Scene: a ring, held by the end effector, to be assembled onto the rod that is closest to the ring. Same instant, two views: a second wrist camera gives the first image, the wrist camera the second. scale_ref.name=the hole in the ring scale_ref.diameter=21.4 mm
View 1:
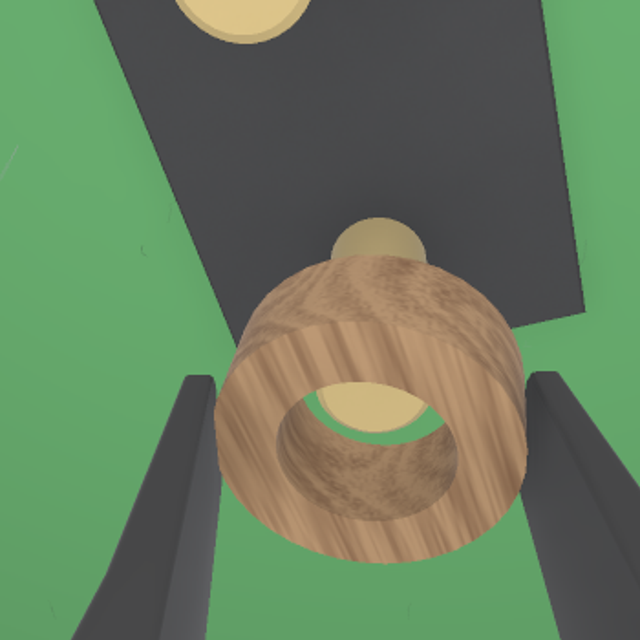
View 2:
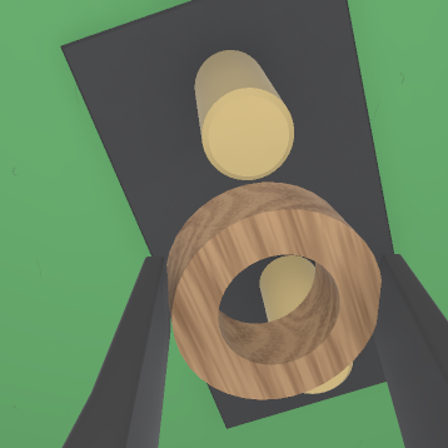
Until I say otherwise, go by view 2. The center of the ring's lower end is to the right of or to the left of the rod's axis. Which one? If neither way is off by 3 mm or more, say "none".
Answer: left
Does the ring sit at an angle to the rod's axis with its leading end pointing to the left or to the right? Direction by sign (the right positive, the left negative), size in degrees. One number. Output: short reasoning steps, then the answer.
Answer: Leading end at [261, 275]
10 mm back along its center line: [273, 299]
If it were straight, that would be at [268, 302]
The difference has a component of 5.6 px to the right
At about 5.65 px/mm, that's 5.6 / 5.65 = 1.0 mm
Its rear end leans asin(1.0 / 10) = 6° that way, so its leading end points to the left
Final answer: -6
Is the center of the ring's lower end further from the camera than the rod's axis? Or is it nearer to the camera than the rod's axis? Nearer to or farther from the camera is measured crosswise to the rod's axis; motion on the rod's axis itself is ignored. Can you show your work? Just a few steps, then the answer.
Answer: View 2: leading end at [261, 275], rod at [249, 137]
View 1: leading end at [378, 381], rod at [374, 389]
Let g be the gap along the axis, d the offset away from view 2's camera, and s the offset to the right in view 2
s ≈ -5.6 mm
In view 2 it looks 24.6 mm out along the axis: 0.3 g + 0.95 d + 0.07 s = 24.6
In view 1 it looks -1.1 mm out along the axis: 0.56 g - 0.8 d + 0.23 s = -1.1
Solving: g = 26.1 mm, d = 18.1 mm
Final answer: further
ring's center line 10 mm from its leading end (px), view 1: [370, 430]
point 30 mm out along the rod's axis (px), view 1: [370, 510]
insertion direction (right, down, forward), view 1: [0.06, -0.60, 0.80]
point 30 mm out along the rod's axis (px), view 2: [268, 188]
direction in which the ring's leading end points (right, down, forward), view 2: [-0.19, -0.46, 0.87]
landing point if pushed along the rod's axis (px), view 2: [247, 219]
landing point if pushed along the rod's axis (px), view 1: [380, 287]
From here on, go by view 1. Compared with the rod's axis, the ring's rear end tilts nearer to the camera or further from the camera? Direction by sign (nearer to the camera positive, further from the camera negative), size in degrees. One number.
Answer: -3
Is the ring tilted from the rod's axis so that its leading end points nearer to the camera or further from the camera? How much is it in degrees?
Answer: 3 degrees nearer
